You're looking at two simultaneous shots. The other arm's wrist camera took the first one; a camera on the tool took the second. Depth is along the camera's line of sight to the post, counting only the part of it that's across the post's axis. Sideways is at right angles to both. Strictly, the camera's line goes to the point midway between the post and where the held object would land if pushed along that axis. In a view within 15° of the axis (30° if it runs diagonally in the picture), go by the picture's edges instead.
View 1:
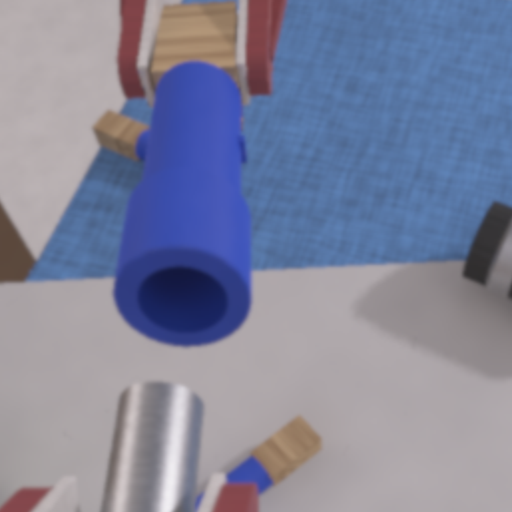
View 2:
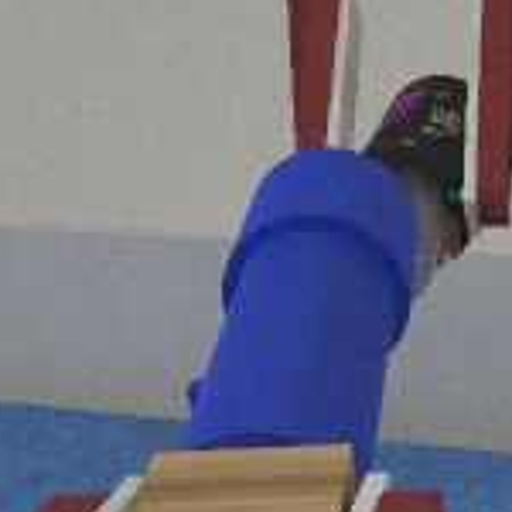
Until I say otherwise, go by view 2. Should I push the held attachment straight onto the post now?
No. Tilt the held attachment's tail end 7° to the left and 5° toward the viewer, pivoting on its leading end. Shift the held attachment 7.4 mm to the right and 5.9 mm away from the viewer. Then guide it straight on.
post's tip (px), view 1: (162, 404)
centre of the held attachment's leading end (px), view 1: (183, 301)
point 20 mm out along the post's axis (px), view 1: (175, 296)
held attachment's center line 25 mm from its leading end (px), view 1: (191, 195)
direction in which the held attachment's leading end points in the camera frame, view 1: [0.07, 0.77, -0.64]
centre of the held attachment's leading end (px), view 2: (335, 225)
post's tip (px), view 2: (385, 263)
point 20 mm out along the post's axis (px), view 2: (360, 322)
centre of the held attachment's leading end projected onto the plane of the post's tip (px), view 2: (351, 196)
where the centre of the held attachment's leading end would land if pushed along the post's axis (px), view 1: (174, 369)
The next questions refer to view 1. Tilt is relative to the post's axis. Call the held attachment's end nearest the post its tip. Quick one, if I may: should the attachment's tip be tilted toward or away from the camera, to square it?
Away
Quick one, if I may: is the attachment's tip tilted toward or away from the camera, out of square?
Toward
